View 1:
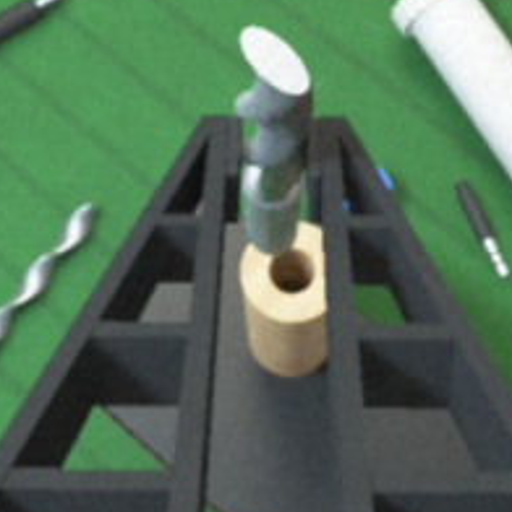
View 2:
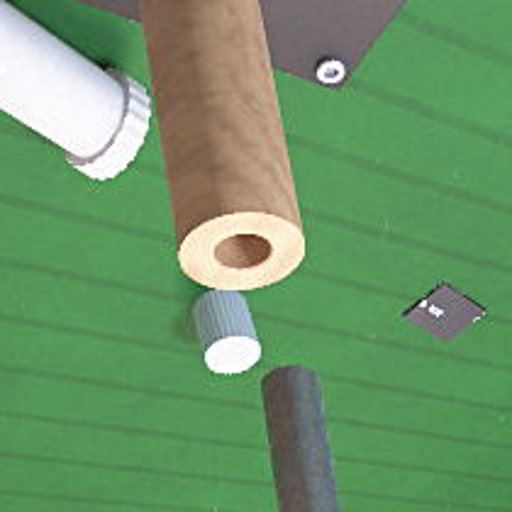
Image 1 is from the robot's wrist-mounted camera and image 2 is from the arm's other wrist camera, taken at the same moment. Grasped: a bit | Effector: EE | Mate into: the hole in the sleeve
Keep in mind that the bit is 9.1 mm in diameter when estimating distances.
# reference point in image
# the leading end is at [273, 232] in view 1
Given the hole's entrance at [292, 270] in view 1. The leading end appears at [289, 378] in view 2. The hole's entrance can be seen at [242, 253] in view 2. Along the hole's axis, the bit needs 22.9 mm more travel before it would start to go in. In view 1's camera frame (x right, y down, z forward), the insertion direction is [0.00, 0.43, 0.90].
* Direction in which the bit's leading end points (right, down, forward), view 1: [-0.01, 0.32, 0.95]
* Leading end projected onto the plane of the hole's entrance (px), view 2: [266, 252]
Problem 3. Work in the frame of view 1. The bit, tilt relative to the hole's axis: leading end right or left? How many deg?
1 degree left
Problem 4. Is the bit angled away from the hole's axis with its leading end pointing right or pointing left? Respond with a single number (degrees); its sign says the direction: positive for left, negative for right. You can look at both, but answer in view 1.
1
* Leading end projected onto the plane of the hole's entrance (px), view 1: [274, 265]
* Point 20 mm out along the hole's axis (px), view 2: [262, 363]
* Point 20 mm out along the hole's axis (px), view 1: [293, 242]
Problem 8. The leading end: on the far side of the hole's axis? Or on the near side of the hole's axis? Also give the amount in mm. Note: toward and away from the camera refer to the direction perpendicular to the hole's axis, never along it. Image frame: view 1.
1.0 mm to the far side
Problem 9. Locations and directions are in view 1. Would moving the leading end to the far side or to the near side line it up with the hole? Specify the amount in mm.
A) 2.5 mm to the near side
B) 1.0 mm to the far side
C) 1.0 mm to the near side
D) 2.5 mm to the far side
C
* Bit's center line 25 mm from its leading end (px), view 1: [273, 205]
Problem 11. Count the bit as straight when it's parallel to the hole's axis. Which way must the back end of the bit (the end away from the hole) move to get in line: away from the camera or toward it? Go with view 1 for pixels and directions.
Away from the camera
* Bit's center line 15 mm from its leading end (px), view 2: [301, 461]
